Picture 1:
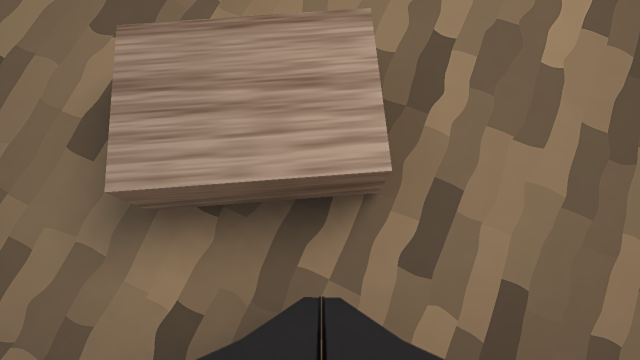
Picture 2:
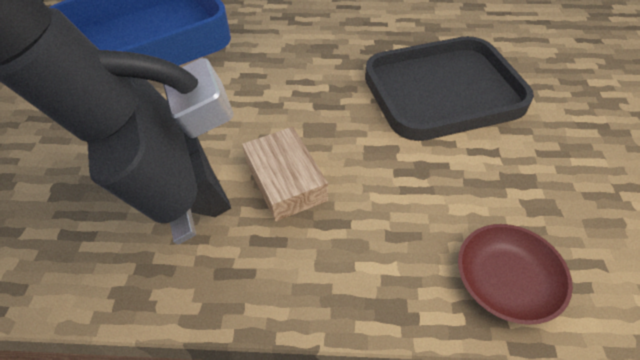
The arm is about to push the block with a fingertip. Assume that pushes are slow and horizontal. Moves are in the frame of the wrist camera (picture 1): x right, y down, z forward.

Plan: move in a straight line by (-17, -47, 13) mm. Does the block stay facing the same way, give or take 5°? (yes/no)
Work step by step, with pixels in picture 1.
The push goes from (321, 324) to (264, 151).
In picture 1, it goes mostly up.
The center of mass is at (254, 113).
The push's line passes through the center of mass.
Pushing up, through the center of mass, slides it with almost no turn.
Answer: yes
